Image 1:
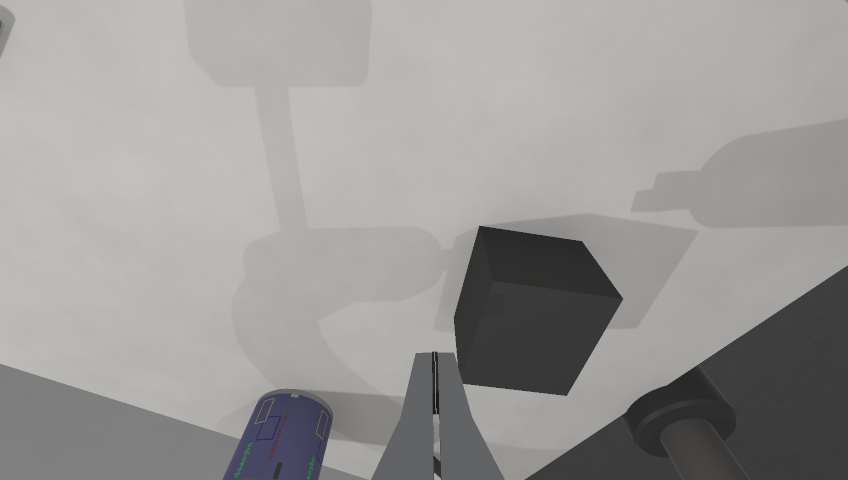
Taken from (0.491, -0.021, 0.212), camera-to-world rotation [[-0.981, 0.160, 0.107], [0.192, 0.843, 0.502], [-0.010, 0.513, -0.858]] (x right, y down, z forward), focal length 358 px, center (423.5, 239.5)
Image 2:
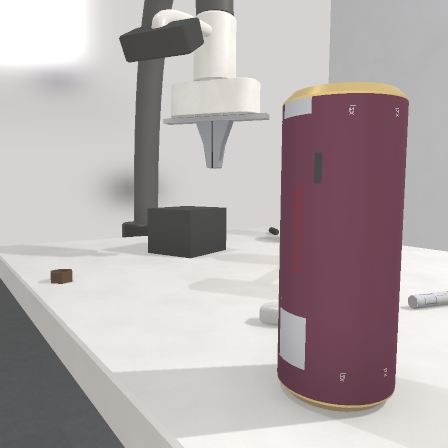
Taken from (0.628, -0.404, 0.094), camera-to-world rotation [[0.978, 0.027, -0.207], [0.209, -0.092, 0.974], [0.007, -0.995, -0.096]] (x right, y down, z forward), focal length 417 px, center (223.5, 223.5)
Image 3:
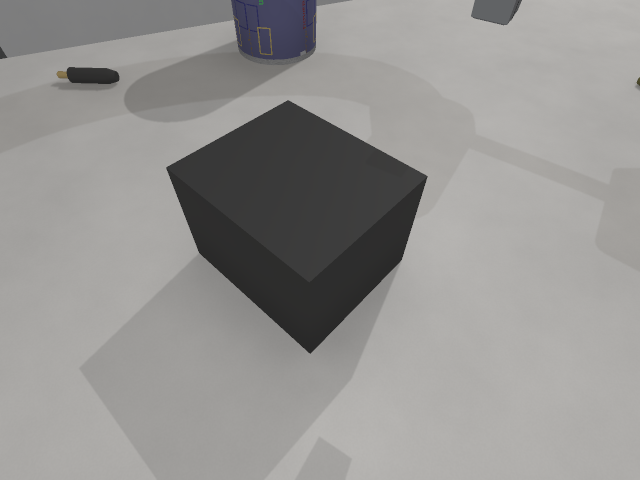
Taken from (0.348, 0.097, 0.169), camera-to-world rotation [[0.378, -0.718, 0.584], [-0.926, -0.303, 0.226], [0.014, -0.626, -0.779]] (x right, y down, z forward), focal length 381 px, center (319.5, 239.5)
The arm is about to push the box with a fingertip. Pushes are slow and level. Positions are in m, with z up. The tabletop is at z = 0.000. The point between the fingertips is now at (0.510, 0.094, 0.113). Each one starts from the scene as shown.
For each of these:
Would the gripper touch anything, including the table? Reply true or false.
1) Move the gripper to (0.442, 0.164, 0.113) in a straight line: false
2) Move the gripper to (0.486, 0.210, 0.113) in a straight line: false
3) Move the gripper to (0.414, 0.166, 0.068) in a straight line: false
